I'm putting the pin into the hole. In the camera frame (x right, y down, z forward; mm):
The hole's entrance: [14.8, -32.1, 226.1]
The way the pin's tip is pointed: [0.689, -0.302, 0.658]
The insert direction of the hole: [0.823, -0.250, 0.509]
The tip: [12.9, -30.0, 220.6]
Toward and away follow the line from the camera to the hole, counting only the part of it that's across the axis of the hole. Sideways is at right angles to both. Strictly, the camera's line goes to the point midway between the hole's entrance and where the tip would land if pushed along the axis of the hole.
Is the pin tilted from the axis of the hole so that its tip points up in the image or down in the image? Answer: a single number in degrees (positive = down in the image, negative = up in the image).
-4
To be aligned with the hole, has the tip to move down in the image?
no
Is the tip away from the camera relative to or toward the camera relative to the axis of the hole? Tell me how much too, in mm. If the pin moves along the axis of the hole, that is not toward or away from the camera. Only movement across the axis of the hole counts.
toward, 3.6 mm
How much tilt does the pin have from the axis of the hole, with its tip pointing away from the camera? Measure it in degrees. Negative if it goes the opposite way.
11
